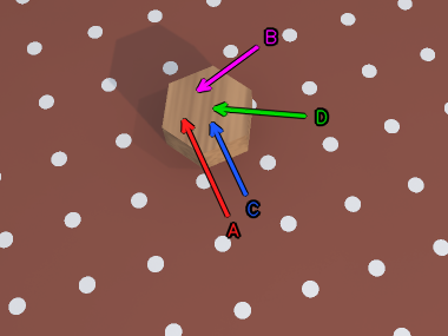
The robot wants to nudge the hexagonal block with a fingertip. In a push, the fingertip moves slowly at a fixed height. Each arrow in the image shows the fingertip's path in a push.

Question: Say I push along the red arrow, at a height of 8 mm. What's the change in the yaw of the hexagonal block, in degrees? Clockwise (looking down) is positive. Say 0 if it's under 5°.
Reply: 27
